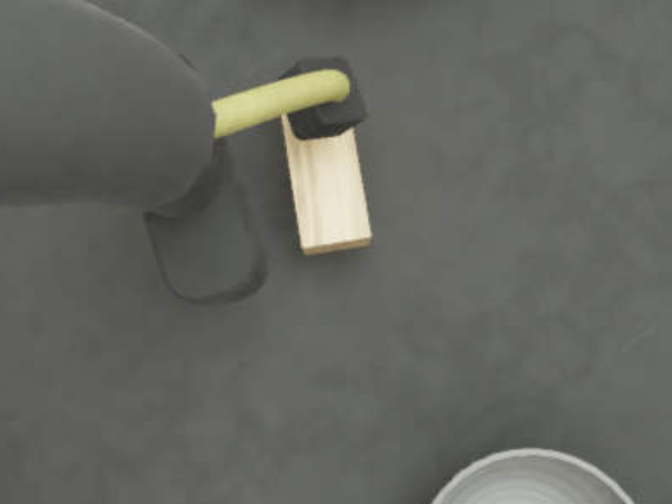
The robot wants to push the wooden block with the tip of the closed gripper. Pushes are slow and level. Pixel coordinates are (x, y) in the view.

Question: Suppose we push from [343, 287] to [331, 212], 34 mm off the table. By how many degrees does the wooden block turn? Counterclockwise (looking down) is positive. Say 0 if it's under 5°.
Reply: 0

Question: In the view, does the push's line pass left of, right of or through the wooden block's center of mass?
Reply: Through it
